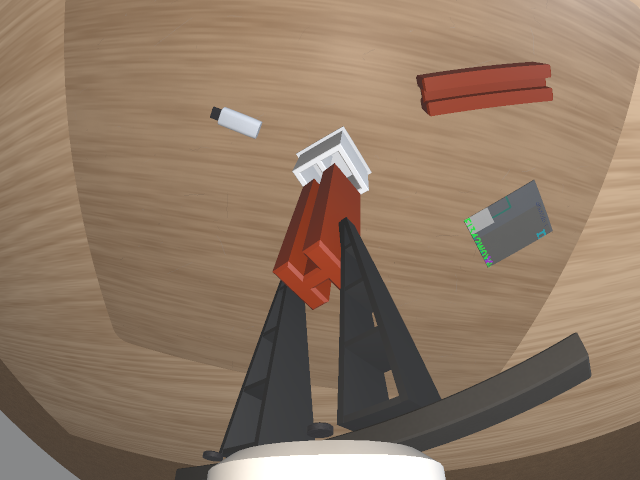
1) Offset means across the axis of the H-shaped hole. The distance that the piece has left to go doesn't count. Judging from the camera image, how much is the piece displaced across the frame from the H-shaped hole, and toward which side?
1.5 mm toward the right
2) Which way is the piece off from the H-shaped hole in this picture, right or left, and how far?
Right, 1.5 mm
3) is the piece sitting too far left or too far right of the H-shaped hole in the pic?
too far right
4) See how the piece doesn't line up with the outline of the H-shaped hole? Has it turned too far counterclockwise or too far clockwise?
counterclockwise
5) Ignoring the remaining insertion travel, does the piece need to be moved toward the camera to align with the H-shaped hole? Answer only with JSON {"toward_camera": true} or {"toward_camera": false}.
{"toward_camera": true}
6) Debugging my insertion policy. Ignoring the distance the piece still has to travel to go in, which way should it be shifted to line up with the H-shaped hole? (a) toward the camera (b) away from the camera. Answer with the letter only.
a
